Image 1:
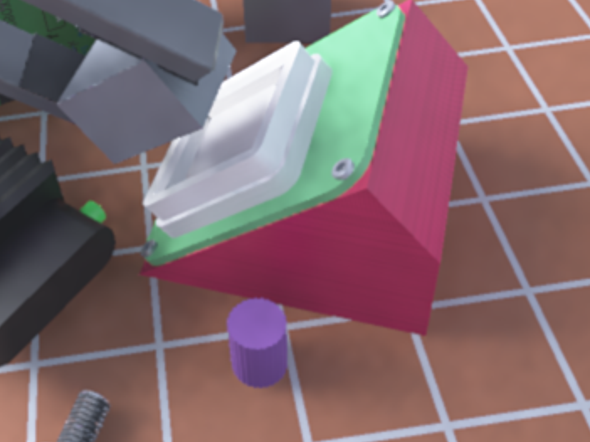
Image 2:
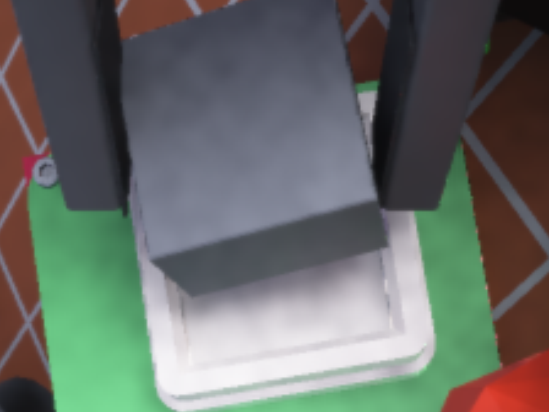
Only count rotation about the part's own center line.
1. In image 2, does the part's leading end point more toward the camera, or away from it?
Away
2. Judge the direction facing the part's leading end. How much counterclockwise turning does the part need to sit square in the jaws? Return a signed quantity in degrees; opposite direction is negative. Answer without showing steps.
12
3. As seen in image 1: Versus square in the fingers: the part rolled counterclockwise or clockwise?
Counterclockwise
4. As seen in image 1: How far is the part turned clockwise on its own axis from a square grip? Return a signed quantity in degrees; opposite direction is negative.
-12
